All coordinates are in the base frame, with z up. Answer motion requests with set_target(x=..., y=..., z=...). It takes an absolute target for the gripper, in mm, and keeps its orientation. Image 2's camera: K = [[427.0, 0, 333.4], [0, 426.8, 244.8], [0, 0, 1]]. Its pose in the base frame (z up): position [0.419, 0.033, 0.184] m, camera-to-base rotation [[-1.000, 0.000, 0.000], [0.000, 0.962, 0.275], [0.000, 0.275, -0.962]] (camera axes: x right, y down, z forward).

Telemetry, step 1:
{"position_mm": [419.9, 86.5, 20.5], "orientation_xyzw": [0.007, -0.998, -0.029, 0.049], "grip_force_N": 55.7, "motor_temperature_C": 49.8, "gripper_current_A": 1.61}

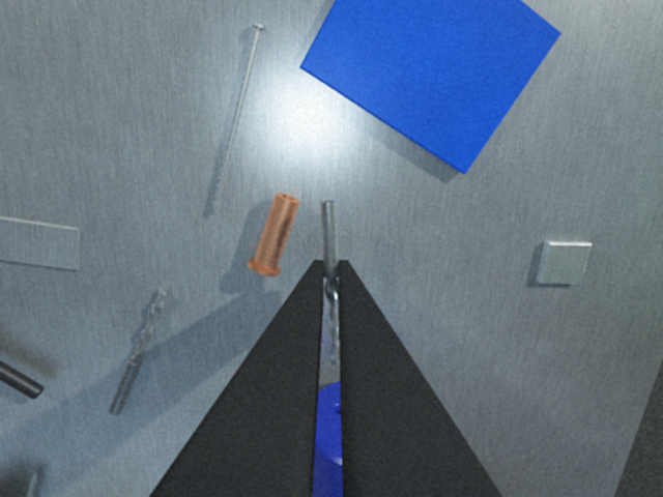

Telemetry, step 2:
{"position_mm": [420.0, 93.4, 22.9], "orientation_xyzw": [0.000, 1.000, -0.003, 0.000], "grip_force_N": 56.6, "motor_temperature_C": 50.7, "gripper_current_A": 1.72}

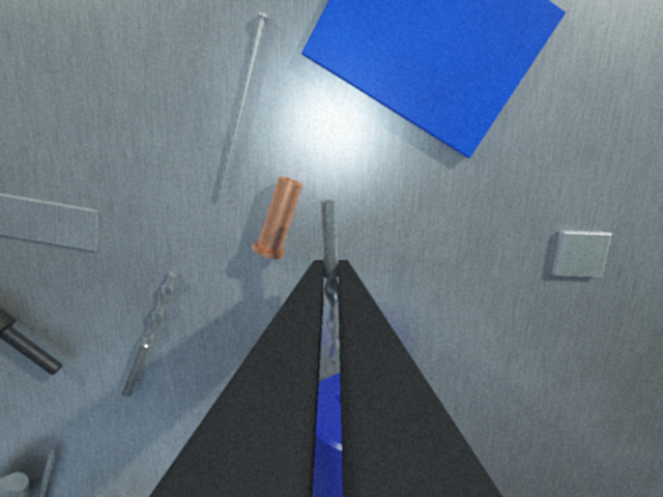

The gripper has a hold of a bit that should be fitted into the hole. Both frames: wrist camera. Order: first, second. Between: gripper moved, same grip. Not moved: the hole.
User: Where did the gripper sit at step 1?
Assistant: [419.9, 86.5, 20.5]
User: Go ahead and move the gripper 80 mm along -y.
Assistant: set_target(x=420.0, y=13.4, z=22.9)
